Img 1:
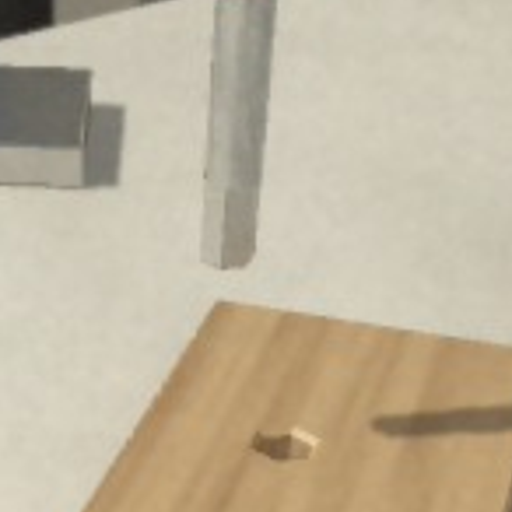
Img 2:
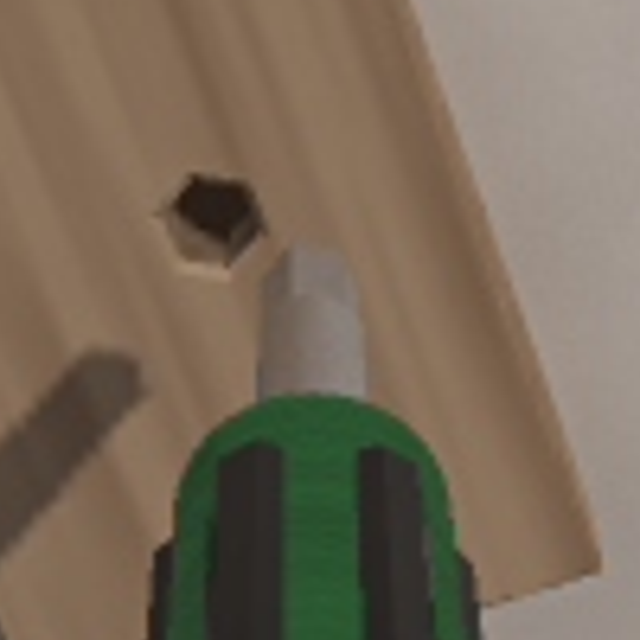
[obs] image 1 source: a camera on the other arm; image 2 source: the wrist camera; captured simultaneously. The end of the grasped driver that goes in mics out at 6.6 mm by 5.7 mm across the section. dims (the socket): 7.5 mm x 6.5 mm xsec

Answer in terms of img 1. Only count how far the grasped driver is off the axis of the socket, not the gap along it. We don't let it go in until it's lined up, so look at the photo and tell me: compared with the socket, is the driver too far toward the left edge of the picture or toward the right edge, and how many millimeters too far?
Toward the left edge, 8.7 mm
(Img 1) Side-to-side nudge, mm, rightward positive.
8.7 mm
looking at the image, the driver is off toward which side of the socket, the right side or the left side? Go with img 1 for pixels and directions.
the left side
